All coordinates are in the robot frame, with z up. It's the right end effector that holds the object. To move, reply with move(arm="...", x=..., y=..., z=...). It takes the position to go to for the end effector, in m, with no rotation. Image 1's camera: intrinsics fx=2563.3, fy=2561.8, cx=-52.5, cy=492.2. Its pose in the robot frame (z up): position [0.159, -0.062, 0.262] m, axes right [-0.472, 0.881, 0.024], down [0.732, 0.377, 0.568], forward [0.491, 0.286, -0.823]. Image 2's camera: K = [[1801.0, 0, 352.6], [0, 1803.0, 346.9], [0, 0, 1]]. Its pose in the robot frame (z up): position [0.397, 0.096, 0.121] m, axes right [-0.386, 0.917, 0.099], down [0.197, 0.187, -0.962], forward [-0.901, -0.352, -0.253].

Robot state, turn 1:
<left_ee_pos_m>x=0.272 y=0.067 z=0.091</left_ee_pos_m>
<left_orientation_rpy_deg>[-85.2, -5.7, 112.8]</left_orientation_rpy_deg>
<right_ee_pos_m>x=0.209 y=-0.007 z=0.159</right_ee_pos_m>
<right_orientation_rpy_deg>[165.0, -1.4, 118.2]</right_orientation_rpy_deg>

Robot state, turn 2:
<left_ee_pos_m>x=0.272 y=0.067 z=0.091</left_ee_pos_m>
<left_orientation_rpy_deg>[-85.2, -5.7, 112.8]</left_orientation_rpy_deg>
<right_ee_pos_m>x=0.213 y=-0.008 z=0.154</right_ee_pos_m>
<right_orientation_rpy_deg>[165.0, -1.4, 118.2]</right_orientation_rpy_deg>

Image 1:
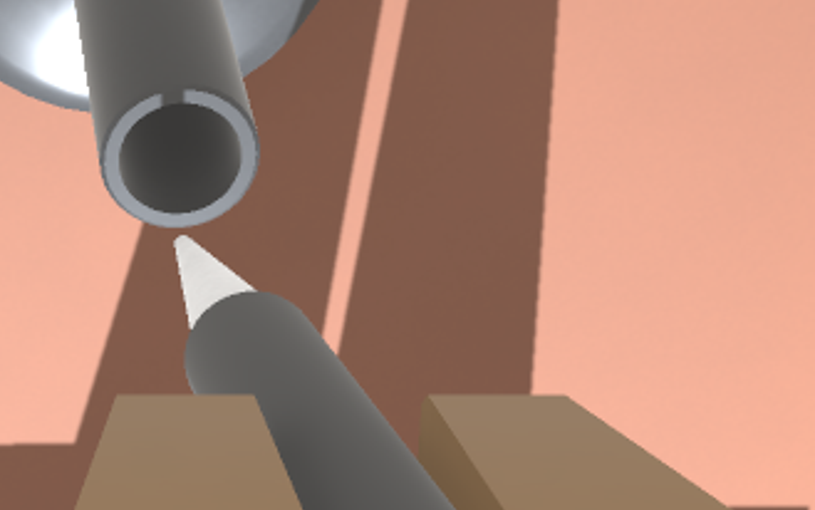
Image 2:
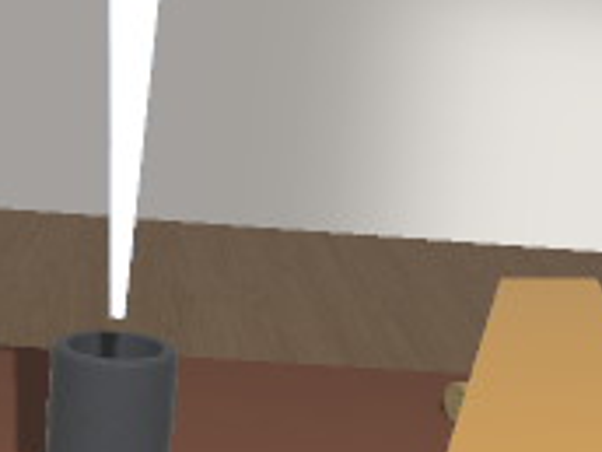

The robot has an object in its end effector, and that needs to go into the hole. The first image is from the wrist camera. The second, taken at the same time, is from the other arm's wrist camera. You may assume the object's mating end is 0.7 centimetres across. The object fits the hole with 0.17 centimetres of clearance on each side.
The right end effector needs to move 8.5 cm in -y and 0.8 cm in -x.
move(arm="right", x=0.205, y=-0.093, z=0.154)
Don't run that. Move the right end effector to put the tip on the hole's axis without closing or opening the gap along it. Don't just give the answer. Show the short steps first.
Now at x=0.213 y=-0.008 z=0.154
Move by x=-0.005 y=-0.003 z=0.000
x: 0.213 - 0.005 = 0.208
y: -0.008 - 0.003 = -0.011
z: 0.154 + 0.000 = 0.154
=> move(arm="right", x=0.208, y=-0.011, z=0.154)
